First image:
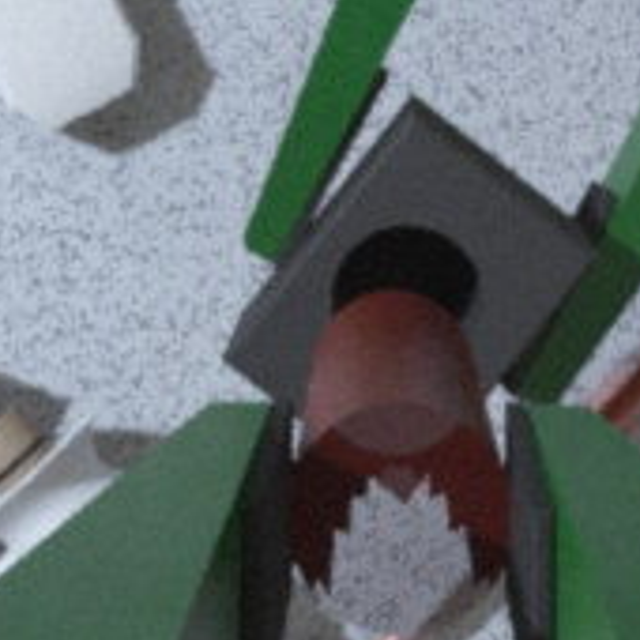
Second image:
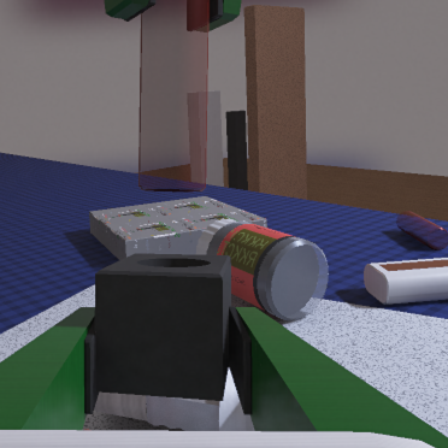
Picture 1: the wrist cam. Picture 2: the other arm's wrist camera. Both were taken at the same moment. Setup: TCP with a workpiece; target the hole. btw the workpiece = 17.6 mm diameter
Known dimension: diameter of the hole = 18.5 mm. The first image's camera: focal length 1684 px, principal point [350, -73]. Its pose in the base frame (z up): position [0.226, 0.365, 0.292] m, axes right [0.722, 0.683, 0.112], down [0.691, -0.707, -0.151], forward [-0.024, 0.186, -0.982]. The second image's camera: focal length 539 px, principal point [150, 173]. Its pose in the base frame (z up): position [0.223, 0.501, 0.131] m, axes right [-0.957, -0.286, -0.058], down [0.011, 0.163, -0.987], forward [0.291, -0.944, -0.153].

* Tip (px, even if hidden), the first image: [394, 370]
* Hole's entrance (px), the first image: [407, 301]
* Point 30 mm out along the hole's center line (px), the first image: [408, 365]
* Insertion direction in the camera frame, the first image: [0.03, 0.00, 1.00]
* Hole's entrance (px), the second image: [173, 262]
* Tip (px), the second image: [172, 190]
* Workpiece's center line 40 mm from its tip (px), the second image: [174, 35]
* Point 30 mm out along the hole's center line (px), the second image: [173, 142]
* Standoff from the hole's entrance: 18.1 mm
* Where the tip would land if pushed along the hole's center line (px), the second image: [172, 260]
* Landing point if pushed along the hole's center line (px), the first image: [394, 331]
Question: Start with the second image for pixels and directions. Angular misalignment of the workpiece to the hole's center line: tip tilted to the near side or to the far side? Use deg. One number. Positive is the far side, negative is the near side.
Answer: 3.0
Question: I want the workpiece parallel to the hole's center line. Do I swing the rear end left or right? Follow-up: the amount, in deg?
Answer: Left, 0.9 degrees
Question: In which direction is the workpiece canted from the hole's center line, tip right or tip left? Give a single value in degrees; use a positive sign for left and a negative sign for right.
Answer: 0.9
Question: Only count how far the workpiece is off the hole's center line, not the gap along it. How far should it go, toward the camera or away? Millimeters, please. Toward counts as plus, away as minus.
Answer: +3.8 mm
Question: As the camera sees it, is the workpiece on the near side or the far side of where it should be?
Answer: the far side
